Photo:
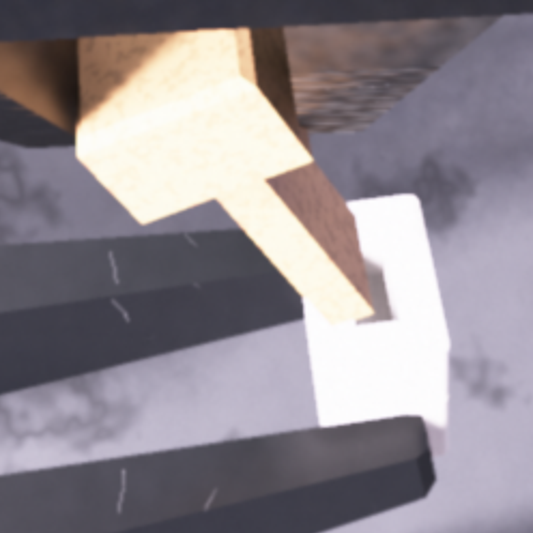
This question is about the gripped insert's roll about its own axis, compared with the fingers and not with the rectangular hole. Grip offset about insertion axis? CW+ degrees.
-5°
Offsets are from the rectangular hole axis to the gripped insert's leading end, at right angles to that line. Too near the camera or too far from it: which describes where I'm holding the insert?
Too near the camera.
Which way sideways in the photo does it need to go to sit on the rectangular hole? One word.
right
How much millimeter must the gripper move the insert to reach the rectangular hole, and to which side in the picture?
2.7 mm to the right
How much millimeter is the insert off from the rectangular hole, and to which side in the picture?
2.7 mm to the left
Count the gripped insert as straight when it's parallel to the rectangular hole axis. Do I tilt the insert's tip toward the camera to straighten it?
Yes.
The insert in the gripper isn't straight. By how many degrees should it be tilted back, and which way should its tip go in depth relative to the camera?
4°, tip toward the camera
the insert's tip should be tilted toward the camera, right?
yes
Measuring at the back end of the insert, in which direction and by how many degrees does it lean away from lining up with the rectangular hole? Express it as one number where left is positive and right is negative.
+20°
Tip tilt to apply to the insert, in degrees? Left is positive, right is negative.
+20°
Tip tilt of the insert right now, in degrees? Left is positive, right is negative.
-20°
